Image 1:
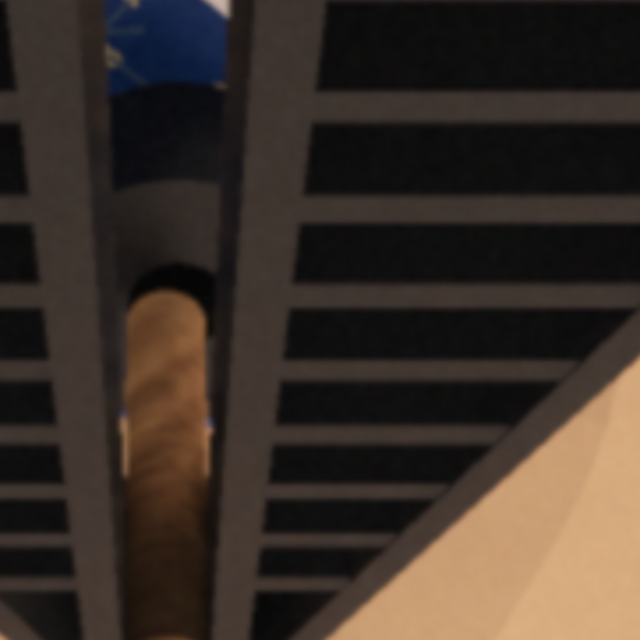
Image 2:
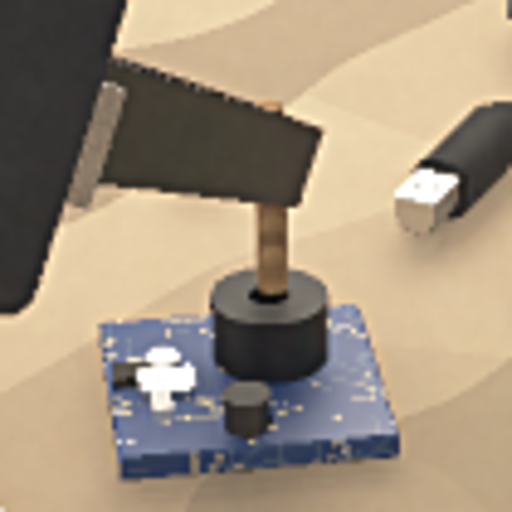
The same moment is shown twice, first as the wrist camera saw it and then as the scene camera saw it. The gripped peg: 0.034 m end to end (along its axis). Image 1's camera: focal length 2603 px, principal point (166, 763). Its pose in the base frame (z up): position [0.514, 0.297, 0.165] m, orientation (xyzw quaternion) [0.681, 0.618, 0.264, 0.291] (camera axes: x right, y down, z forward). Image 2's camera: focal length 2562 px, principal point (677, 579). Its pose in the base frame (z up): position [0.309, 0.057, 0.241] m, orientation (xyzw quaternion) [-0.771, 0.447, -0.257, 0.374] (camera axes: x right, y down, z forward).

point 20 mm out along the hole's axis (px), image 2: (265, 191)
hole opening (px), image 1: (178, 304)
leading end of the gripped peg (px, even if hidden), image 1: (165, 319)

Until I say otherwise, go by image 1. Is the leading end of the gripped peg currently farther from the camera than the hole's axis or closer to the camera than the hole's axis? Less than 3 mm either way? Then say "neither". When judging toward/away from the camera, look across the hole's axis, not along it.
neither
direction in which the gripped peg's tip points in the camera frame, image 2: [-0.07, 0.81, 0.58]

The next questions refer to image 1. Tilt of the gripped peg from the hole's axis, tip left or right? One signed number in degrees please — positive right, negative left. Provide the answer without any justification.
0

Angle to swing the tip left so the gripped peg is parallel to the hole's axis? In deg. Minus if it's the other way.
0
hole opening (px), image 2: (269, 294)
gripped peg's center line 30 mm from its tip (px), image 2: (268, 129)
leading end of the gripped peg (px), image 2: (273, 288)
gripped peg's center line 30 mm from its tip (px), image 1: (166, 623)
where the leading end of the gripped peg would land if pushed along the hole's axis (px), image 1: (165, 304)

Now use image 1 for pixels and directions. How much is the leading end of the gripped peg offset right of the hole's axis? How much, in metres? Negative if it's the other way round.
-0.001

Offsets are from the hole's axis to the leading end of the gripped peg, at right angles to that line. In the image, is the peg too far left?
Yes
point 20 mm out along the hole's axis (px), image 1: (179, 494)
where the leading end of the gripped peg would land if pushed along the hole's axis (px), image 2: (273, 296)
